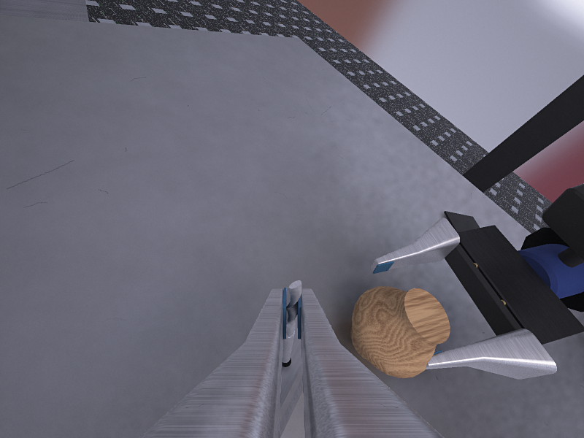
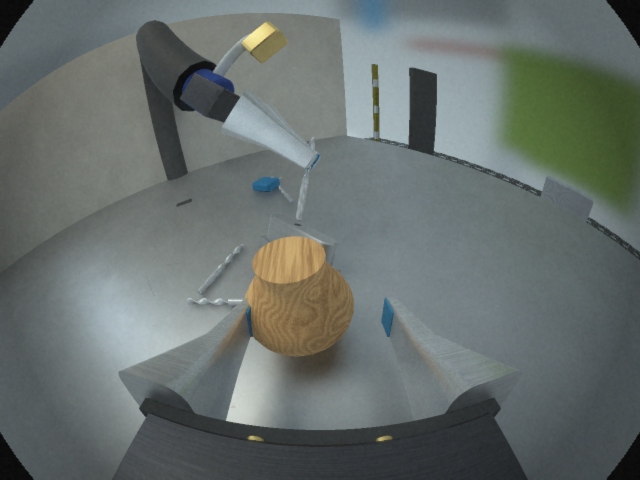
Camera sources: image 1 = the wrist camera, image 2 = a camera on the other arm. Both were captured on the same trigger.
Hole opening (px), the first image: (285, 360)
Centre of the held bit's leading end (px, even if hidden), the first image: (285, 357)
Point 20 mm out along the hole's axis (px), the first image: (285, 345)
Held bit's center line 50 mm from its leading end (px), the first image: (291, 315)
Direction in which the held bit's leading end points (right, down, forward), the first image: [-0.07, 0.75, 0.65]
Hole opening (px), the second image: (297, 224)
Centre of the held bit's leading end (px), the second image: (298, 219)
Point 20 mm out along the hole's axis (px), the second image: (302, 203)
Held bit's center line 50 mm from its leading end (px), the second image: (308, 165)
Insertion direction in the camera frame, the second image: [-0.22, 0.93, 0.29]
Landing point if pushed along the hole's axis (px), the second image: (297, 224)
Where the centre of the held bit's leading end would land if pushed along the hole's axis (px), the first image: (285, 361)
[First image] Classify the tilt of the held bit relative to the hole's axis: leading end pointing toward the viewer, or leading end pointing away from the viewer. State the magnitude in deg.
Away, 2°
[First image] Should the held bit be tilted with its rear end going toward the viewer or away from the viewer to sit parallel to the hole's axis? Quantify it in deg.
Away, 2°
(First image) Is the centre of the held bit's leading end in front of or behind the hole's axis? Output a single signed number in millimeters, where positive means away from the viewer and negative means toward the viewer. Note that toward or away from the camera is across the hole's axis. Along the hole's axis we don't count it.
-0.3
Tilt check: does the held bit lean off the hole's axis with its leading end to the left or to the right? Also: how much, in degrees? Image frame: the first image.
Left, 3°
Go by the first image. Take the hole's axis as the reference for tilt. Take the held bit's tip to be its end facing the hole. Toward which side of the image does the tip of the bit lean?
Left
